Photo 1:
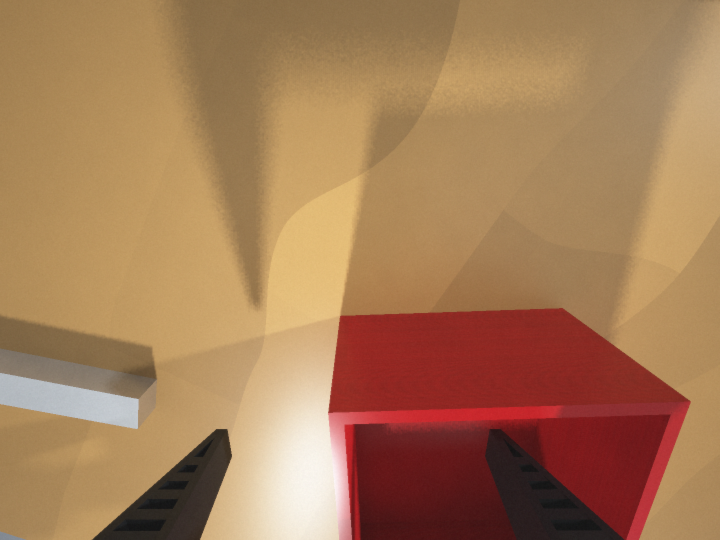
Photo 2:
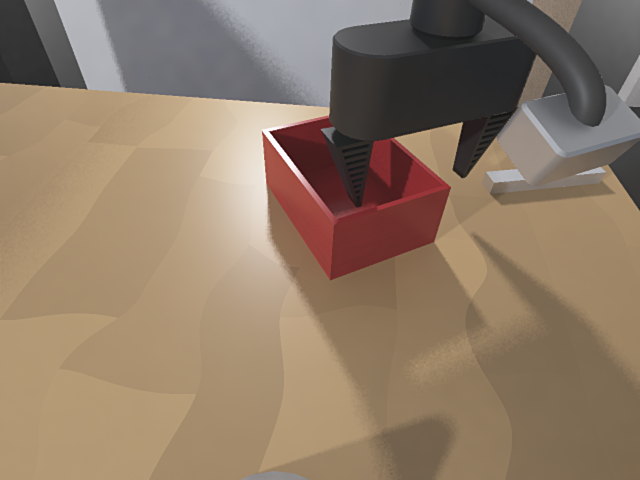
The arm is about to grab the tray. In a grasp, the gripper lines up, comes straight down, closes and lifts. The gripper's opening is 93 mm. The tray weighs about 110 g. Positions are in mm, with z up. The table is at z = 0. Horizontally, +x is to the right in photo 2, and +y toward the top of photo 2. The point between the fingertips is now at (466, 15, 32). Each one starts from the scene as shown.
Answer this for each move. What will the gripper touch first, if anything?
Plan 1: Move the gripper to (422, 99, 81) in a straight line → Nothing
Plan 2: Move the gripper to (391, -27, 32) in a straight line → The tray
